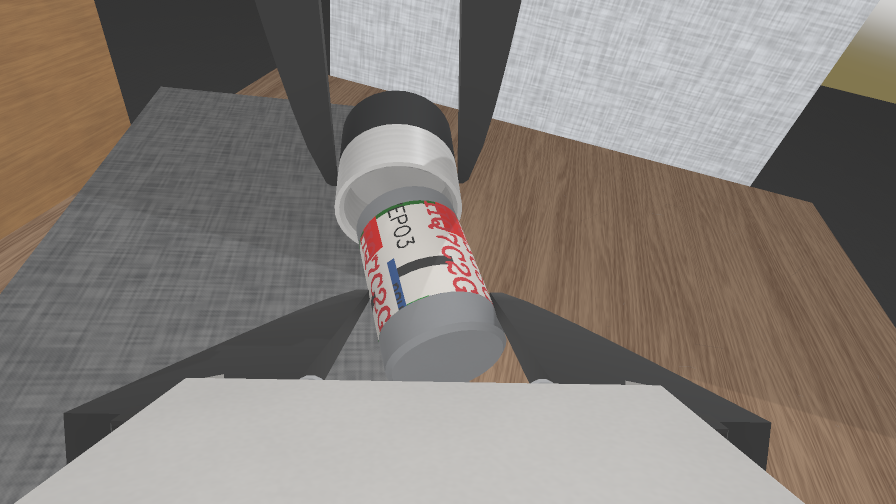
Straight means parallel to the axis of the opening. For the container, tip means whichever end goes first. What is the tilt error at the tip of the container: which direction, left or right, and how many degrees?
Left, 11°
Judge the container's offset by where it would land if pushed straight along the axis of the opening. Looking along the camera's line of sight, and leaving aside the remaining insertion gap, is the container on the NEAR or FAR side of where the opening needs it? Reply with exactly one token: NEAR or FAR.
FAR
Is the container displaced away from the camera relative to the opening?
Yes
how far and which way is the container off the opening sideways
2.8 mm right
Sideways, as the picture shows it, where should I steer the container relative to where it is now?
Further left
